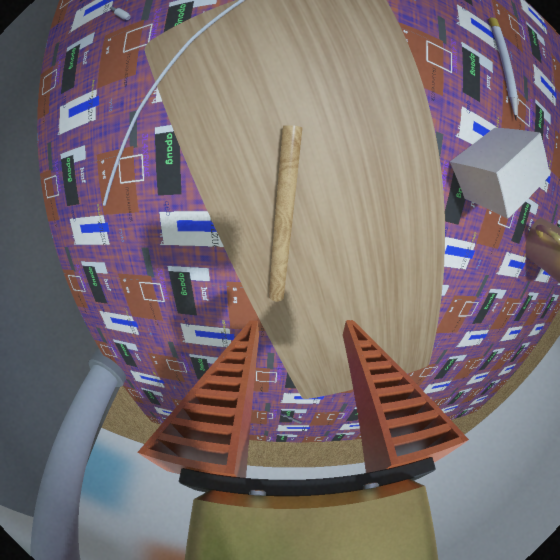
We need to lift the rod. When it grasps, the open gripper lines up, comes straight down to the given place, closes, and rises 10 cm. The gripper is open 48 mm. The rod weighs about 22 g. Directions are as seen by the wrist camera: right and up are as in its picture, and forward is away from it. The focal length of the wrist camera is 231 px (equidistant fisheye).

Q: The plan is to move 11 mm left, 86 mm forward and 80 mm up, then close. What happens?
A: It's held firmly, and lifts cleanly.

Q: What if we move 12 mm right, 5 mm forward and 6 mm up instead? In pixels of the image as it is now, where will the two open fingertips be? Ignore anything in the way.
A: [279, 315] and [360, 314]

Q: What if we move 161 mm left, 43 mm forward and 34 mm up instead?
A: [95, 271] and [131, 271]

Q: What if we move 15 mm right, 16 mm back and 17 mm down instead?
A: [285, 366] and [376, 362]

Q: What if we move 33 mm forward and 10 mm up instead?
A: [262, 304] and [331, 304]
